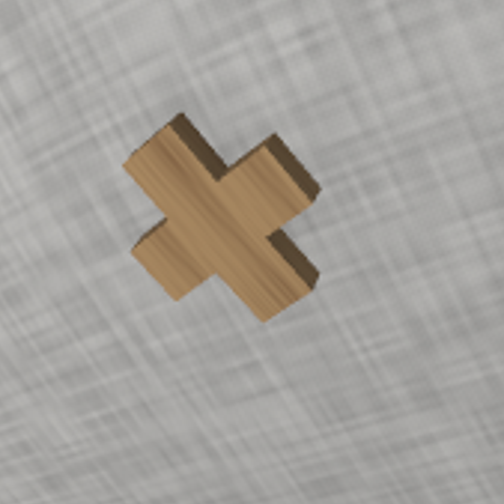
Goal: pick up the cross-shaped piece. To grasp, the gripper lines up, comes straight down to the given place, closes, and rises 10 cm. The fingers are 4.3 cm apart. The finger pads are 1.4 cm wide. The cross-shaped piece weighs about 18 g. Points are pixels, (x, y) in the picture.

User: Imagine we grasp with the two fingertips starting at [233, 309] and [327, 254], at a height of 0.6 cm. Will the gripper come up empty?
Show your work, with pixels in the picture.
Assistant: Way in: clear.
The fingers overlap it by 0.5 cm from their tips.
Width at the pads: 2.3 cm
Once gripped, the pads press on it head-on.
Weight: about 18 g
Center of mass: [221, 220], 2.9 cm horizontally from the middle of where it's gripped
The pads can hold that.
Answer: No.
